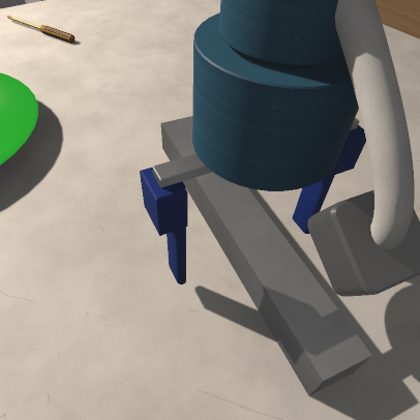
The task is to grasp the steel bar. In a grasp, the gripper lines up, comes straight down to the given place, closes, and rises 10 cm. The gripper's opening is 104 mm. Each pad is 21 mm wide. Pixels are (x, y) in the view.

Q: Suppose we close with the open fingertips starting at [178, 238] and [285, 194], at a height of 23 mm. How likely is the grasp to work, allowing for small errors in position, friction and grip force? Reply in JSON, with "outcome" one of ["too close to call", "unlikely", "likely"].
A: {"outcome": "too close to call"}
